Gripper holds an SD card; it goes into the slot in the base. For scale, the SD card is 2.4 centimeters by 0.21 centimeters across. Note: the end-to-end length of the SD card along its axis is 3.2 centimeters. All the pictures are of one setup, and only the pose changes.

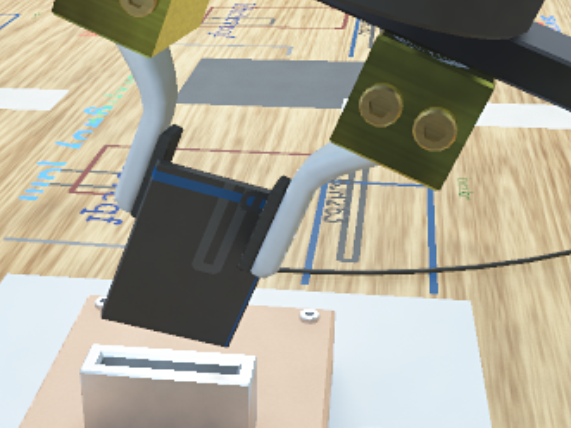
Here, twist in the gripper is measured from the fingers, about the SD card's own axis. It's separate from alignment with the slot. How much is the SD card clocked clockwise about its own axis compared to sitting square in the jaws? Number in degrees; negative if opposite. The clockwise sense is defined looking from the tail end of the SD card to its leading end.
-25

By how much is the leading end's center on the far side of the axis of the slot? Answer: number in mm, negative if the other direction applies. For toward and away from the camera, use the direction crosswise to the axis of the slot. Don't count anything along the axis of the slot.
-0.3

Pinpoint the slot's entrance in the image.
[168, 362]

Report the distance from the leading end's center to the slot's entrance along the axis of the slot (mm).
7.0 mm

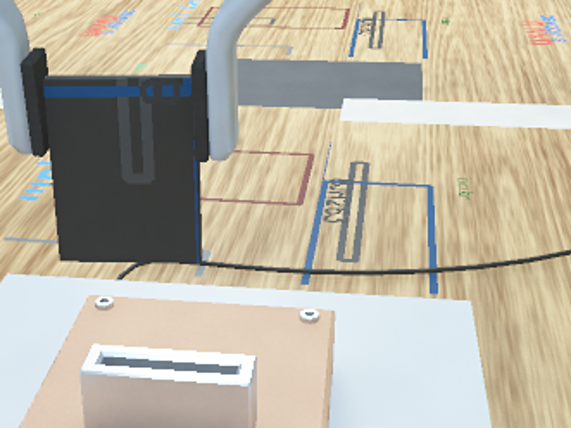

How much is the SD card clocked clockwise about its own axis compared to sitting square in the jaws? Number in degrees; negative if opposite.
-5

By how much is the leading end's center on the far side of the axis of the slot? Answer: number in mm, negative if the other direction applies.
-4.2

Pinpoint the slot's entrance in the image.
[168, 362]

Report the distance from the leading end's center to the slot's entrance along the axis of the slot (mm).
23.5 mm

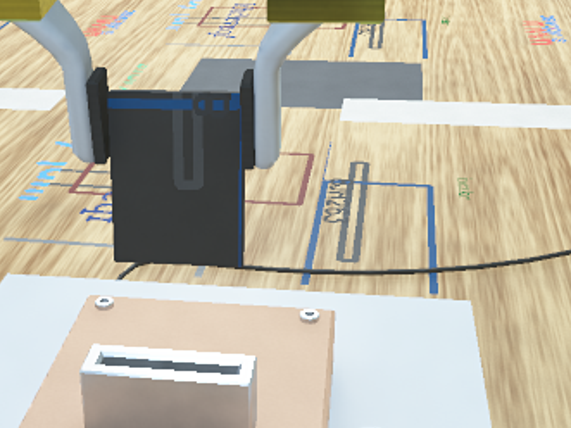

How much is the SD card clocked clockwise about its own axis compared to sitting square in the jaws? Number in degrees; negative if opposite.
-1

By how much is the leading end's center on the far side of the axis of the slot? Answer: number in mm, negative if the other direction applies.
+9.4

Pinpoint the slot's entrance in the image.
[168, 362]

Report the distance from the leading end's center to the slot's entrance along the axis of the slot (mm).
15.5 mm

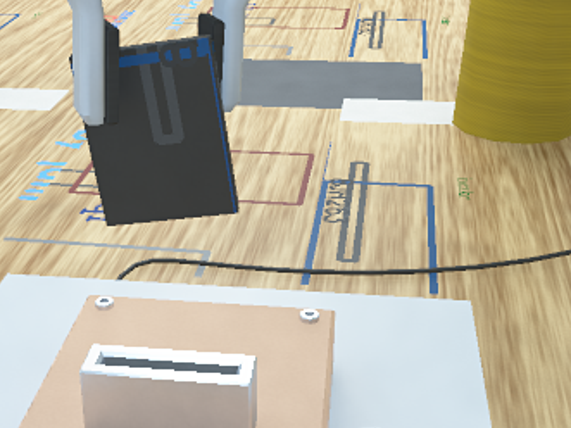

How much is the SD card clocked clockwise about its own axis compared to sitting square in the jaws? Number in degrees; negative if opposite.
+28

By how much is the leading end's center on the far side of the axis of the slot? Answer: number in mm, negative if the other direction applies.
+7.8

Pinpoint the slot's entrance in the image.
[168, 362]

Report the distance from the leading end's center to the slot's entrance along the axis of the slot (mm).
25.4 mm

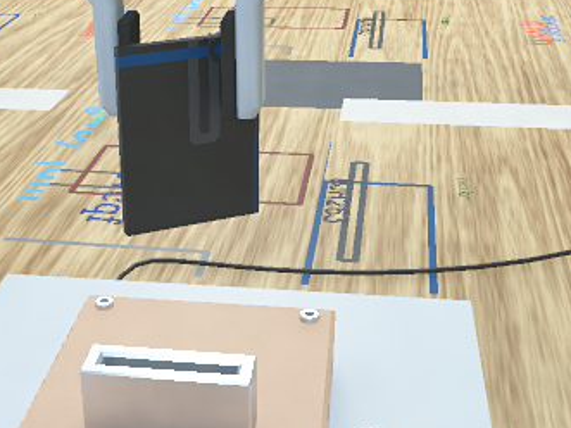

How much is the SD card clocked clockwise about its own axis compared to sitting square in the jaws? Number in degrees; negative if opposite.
-31

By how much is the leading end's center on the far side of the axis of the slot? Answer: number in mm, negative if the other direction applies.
+0.9

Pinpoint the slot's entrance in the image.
[168, 362]

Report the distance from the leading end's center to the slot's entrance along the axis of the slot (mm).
27.6 mm

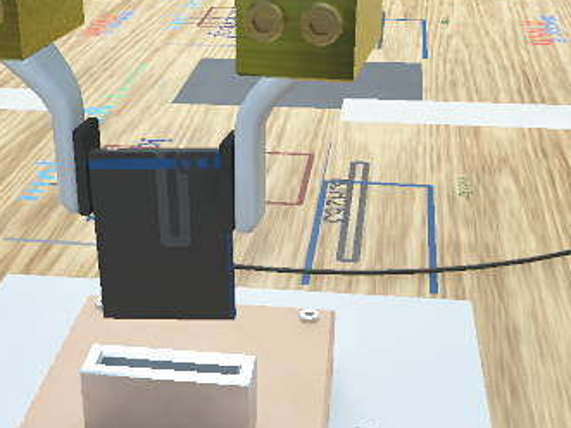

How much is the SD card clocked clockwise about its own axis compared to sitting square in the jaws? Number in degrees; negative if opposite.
-12

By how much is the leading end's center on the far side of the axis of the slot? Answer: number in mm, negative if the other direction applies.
+2.5

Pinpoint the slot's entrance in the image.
[168, 362]

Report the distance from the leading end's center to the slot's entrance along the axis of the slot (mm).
8.1 mm
